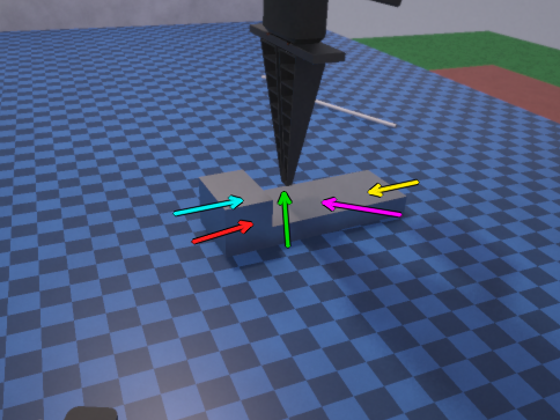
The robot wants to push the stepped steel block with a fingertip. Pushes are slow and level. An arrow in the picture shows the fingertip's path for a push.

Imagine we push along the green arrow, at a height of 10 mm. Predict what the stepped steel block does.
It slides, and turns clockwise by about 15° (seen from above).
